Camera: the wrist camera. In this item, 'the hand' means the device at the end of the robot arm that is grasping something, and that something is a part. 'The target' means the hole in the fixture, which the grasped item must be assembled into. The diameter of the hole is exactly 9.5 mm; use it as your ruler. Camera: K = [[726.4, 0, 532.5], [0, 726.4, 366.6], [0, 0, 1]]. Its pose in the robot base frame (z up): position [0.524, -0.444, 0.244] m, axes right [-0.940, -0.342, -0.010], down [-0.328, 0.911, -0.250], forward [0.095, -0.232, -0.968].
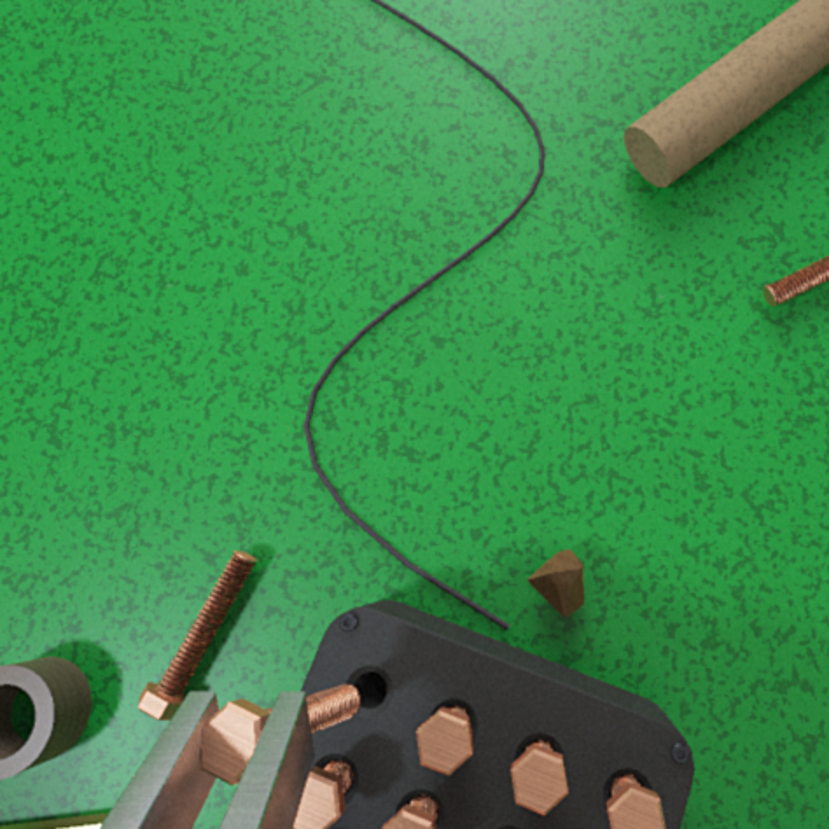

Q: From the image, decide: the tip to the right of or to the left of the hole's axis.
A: Left
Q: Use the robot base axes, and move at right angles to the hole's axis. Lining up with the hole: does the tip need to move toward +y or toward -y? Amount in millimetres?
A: -y, 1.4 mm
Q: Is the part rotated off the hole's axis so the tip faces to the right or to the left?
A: Right
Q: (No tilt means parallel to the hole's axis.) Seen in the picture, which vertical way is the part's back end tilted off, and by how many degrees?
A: Up, 2°
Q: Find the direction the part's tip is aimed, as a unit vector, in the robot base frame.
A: [-0.18, -0.04, -0.98]
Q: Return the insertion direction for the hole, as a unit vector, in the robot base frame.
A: [0.00, 0.00, -1.00]
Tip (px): (346, 701)
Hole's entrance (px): (368, 691)
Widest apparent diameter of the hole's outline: 38 px
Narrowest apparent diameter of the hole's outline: 35 px
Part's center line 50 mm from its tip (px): (229, 743)
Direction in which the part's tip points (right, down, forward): [0.20, 0.27, 0.94]
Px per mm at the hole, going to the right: 3.7
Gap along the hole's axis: 11.3 mm
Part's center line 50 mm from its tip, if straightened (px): (276, 753)
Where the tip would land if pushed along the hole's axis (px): (357, 692)
